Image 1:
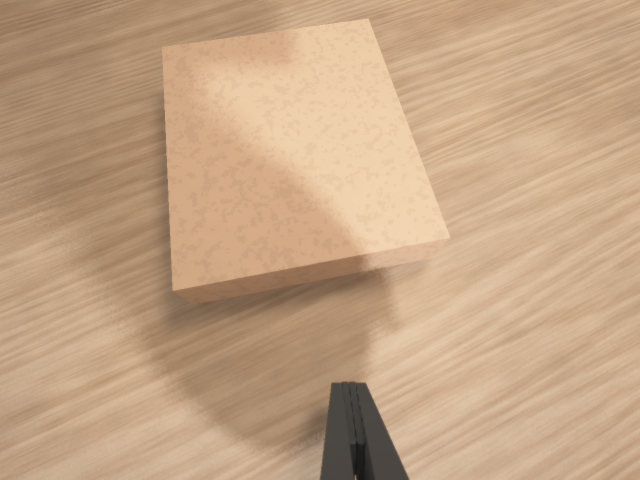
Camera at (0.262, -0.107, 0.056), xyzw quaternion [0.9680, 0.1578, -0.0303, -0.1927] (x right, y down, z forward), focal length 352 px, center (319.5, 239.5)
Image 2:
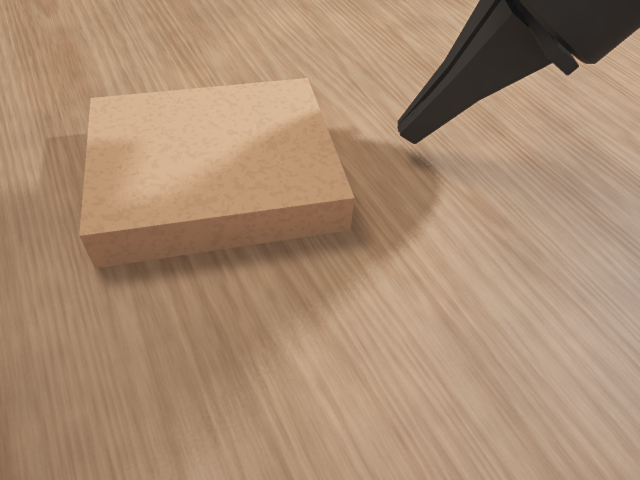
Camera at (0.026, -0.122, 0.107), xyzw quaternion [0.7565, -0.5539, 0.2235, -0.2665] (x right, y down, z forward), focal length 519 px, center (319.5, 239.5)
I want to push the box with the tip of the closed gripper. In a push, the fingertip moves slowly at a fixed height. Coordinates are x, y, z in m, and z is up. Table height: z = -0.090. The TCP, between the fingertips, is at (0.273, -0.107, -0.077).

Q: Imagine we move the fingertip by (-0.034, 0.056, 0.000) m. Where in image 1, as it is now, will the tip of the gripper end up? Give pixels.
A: (307, 227)

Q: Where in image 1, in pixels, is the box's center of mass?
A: (290, 147)

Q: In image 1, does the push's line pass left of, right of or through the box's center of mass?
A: Through it

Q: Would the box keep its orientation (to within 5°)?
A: Yes
